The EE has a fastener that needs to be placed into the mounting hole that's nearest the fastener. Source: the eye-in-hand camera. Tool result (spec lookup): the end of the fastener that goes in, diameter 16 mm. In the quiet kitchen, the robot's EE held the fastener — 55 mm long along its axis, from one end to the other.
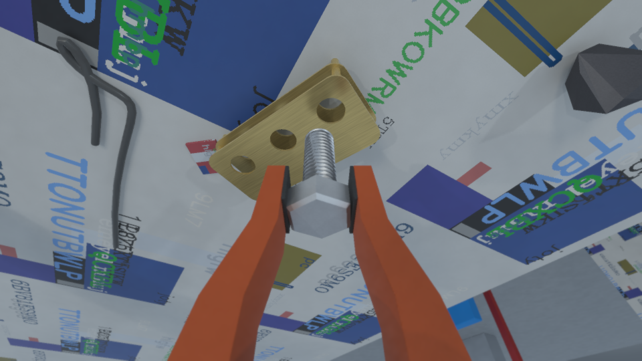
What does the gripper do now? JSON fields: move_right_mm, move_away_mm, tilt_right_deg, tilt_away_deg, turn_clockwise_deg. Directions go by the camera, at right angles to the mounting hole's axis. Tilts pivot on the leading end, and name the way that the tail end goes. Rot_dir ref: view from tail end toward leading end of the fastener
{"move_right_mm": 6.9, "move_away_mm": -5.8, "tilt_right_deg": 0, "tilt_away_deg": 0, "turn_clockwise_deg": 0}
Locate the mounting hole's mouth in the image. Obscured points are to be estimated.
[330, 111]
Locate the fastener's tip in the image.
[319, 139]
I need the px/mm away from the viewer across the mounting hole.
1.5
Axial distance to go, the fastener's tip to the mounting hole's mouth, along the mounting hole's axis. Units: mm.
20 mm
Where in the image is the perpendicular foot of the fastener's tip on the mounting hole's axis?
[332, 130]
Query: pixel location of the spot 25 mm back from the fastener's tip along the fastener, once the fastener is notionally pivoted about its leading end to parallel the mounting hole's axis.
[319, 170]
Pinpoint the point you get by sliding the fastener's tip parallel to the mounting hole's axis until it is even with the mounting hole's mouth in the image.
[319, 120]
